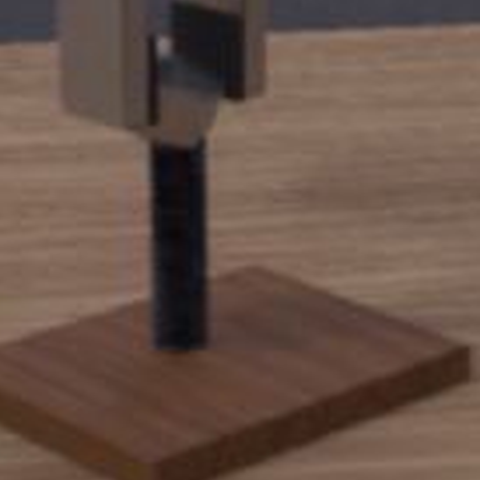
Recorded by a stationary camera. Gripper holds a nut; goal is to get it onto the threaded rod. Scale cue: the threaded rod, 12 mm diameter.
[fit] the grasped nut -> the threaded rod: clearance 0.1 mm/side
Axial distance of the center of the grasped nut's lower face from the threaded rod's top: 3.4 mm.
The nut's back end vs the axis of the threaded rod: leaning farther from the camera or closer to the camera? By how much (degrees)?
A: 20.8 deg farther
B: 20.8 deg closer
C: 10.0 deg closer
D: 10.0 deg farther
C

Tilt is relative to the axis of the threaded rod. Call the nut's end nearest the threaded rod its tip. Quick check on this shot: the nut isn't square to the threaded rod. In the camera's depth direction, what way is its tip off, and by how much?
Away from the camera, 10.0°

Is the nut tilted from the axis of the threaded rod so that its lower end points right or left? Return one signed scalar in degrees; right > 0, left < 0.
-16.3

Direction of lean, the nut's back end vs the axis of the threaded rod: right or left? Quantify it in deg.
right, 16.3 deg

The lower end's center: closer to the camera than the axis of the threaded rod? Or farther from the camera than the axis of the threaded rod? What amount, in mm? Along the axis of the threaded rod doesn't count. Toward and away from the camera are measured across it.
Unclear from this view: somewhere between 4.0 mm closer and 6.0 mm farther. I'd look again from closer, or from another side.
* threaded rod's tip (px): (177, 138)
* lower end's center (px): (157, 120)
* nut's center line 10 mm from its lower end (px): (171, 75)
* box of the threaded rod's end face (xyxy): [147, 130, 206, 147]
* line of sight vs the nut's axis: 64.3 deg
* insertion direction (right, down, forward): [-0.01, 0.96, 0.27]
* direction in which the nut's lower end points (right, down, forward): [-0.31, 0.87, 0.38]
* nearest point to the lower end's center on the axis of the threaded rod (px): (176, 121)
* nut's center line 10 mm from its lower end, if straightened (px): (156, 71)
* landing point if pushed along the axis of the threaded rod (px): (158, 136)
